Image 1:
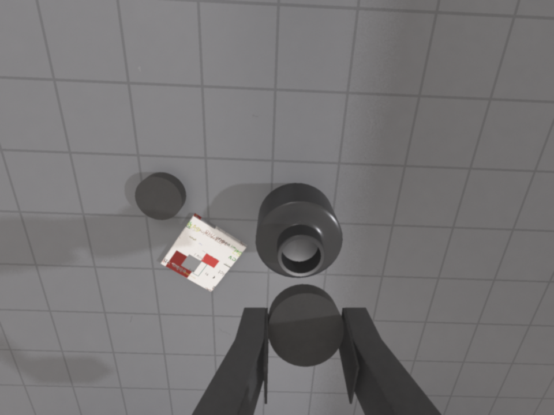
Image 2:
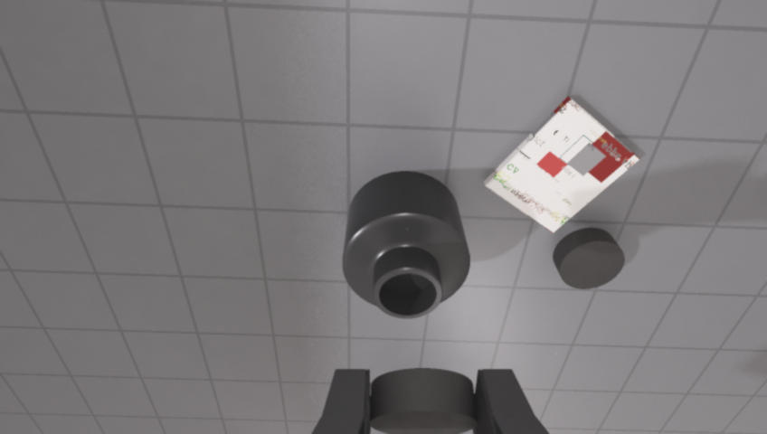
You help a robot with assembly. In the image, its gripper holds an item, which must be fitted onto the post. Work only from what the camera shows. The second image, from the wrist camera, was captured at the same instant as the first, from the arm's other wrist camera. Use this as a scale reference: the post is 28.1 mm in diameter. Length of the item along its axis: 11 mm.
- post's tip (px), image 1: (301, 256)
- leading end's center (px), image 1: (303, 317)
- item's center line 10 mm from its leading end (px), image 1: (305, 328)
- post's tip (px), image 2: (407, 295)
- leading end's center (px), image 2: (421, 385)
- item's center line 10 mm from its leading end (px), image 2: (422, 419)
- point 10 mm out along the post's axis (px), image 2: (408, 314)
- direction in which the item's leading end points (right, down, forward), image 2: [0.02, -0.79, 0.61]
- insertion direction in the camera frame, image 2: [0.00, -0.56, 0.83]
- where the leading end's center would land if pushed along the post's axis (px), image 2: (414, 287)
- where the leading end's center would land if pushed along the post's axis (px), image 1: (296, 263)

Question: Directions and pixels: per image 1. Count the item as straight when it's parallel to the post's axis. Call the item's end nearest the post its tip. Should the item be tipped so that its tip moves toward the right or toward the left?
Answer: Its tip should move toward the right.

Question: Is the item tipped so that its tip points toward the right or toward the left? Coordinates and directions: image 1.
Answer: Its tip points toward the left.

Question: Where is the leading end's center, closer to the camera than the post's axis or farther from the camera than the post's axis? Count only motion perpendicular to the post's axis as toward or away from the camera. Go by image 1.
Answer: farther

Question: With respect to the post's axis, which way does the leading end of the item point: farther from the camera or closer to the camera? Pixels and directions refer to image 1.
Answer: farther

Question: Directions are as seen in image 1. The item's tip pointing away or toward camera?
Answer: away

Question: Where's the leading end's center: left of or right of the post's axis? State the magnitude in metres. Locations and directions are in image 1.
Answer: 0.0029 m left

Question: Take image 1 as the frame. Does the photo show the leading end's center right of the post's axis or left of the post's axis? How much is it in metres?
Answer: 0.0029 m left

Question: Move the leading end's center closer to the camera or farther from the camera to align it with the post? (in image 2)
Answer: farther
